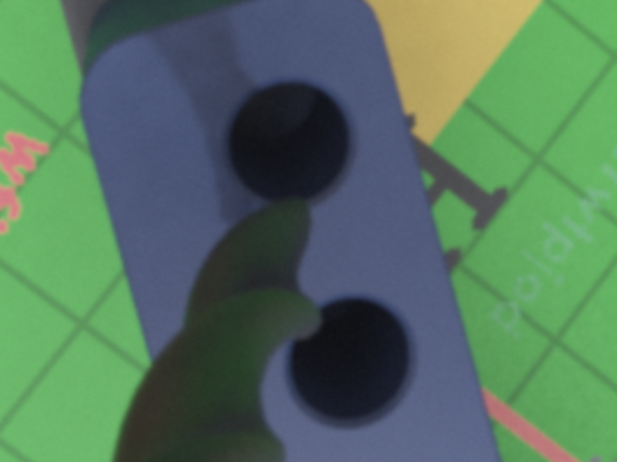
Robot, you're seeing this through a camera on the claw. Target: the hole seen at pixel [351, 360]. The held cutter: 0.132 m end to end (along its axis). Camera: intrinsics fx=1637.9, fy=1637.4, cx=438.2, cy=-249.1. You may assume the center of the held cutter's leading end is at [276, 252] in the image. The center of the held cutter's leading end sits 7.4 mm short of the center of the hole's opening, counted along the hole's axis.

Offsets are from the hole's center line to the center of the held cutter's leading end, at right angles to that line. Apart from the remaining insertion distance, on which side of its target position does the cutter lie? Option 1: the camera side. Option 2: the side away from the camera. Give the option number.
1
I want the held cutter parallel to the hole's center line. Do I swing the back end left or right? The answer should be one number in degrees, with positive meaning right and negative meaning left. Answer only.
10.6
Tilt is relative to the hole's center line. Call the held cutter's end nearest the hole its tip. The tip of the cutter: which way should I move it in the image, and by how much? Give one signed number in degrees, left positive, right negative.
10.6°
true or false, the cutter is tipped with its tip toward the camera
false
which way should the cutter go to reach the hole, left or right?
right
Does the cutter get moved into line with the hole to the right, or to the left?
right
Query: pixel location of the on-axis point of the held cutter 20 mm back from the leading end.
[252, 314]
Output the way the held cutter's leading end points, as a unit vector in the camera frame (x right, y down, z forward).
[0.01, 0.02, 1.00]
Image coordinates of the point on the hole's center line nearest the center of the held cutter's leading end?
[360, 385]
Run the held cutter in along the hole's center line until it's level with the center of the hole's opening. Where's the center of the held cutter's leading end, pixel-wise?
[269, 233]
